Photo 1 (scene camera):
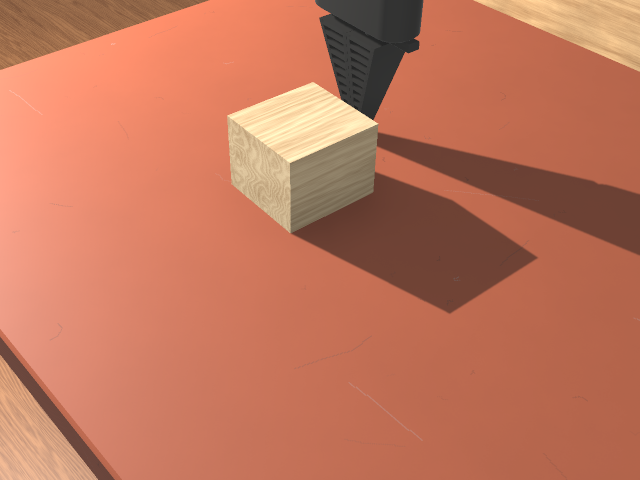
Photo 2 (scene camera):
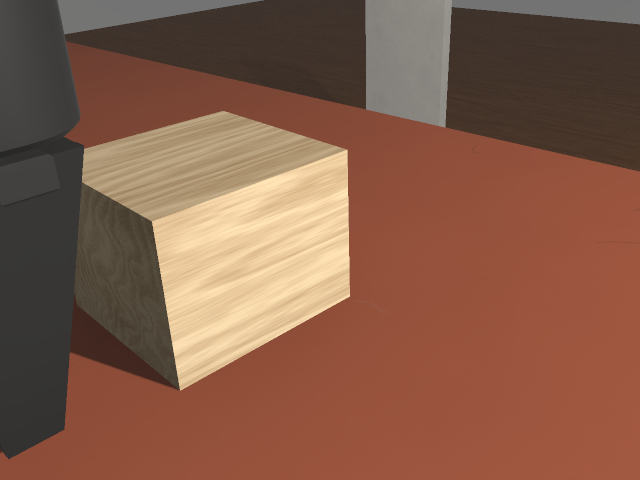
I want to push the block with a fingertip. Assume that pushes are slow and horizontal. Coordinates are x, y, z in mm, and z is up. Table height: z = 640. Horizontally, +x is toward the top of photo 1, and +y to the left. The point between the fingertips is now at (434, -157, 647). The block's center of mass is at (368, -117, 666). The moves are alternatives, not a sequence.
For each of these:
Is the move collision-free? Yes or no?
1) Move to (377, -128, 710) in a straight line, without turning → No
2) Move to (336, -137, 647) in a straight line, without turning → No
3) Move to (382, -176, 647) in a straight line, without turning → Yes
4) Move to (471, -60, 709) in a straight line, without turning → Yes
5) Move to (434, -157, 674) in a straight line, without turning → Yes
